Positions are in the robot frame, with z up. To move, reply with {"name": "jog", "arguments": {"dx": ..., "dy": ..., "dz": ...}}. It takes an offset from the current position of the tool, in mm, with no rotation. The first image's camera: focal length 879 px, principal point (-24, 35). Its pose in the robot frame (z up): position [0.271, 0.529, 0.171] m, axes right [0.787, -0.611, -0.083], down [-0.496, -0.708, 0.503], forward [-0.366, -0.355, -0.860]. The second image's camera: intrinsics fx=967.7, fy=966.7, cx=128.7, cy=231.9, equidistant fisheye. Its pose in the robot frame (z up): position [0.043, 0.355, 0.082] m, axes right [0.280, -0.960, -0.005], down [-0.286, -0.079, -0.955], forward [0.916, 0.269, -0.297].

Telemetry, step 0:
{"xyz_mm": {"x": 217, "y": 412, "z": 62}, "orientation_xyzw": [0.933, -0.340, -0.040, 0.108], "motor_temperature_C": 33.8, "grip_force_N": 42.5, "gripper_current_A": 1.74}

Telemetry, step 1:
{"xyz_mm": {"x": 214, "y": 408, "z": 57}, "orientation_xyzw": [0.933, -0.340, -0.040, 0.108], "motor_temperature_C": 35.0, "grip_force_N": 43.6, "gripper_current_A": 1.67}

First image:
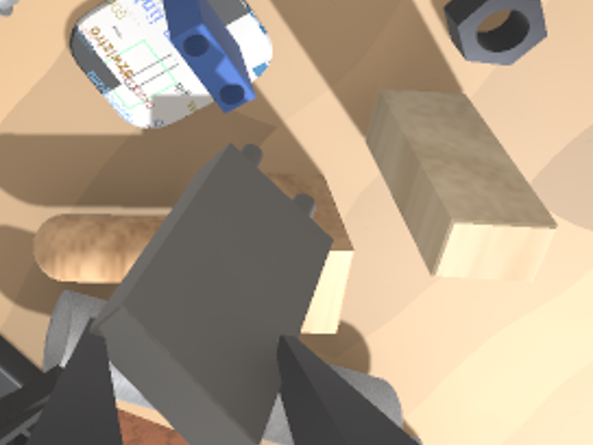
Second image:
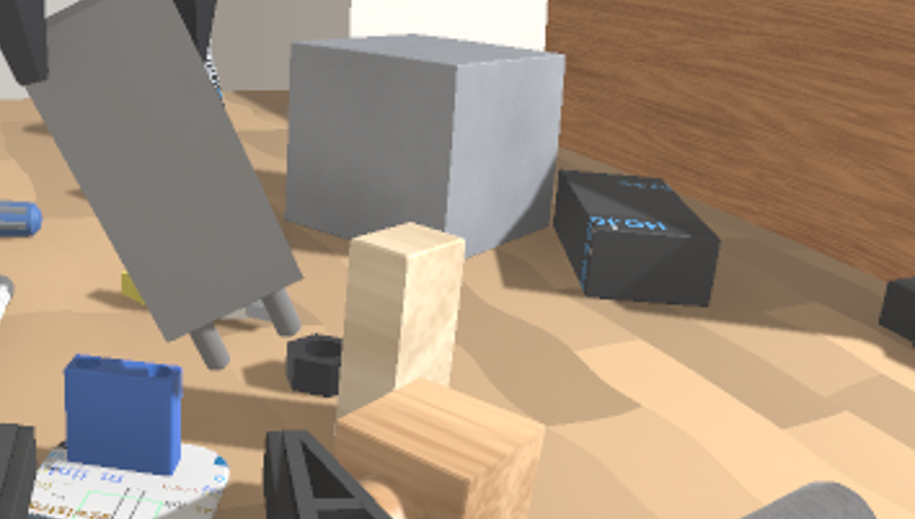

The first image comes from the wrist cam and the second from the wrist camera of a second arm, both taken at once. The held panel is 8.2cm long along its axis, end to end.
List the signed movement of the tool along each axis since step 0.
{"x": -3, "y": -4, "z": -5}

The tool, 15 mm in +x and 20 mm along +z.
{"name": "jog", "arguments": {"dx": 15, "dy": 0, "dz": 20}}
